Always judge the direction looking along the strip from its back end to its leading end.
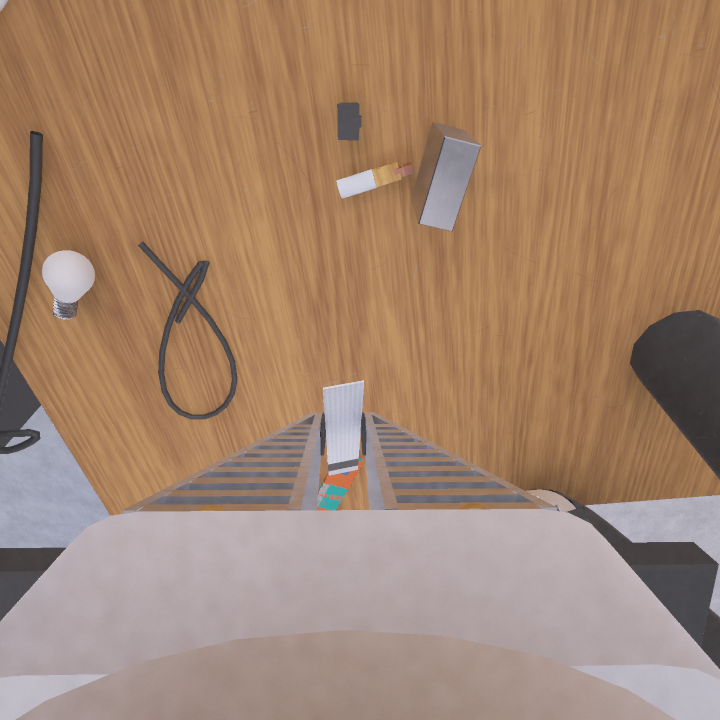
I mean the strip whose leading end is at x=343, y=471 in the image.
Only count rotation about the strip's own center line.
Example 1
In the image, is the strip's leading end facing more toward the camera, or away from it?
away

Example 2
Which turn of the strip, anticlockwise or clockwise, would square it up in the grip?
clockwise
